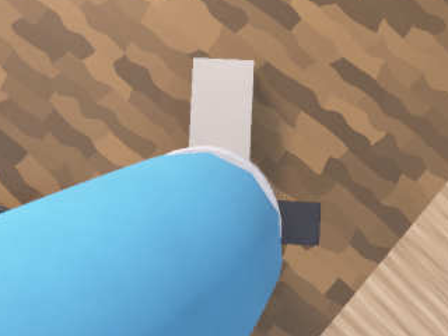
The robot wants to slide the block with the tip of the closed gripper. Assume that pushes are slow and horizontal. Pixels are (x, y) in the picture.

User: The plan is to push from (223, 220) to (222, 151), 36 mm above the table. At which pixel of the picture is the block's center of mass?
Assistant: (222, 111)

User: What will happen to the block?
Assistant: It slides along with almost no turn.
